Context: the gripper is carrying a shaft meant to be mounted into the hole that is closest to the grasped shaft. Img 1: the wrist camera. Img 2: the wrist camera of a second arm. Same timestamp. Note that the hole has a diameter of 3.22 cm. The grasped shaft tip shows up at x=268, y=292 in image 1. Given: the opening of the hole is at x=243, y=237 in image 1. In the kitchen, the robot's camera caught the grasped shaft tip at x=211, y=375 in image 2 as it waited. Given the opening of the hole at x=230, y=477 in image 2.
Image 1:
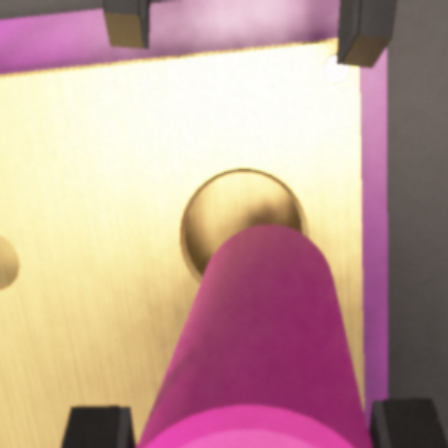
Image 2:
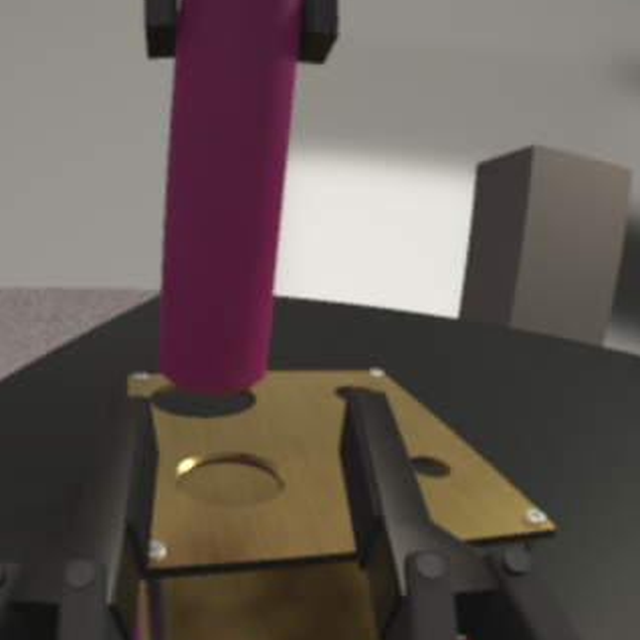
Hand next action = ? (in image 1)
Tilt the shaft's tail end 2 degrees right, pivoting on its leading end. Shift the shaft 6.1 mm left and 6.3 mm up in the image. Then guide it straight in.

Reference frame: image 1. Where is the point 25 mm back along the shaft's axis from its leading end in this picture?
x=266, y=319

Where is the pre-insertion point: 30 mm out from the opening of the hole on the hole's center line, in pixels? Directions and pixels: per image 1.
x=243, y=264

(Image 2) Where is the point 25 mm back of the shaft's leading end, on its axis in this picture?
x=217, y=294

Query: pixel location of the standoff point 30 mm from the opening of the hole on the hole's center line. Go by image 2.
x=233, y=386

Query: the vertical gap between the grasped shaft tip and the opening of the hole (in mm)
31.4

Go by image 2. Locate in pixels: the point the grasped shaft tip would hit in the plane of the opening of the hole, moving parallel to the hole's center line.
x=209, y=467

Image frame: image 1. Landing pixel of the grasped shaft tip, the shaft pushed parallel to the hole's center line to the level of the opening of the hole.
x=266, y=261

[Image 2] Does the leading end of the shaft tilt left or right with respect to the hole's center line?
left
